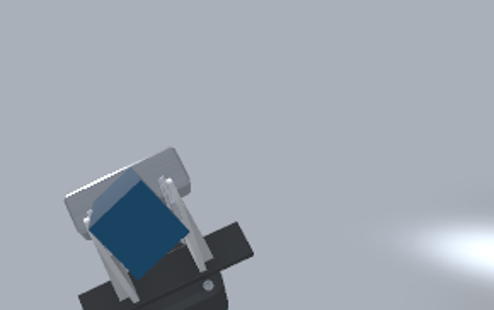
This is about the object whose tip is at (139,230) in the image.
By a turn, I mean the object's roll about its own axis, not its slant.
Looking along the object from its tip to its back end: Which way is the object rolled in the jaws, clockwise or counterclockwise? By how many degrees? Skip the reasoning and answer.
18° counterclockwise
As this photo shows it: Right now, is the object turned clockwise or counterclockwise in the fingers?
counterclockwise
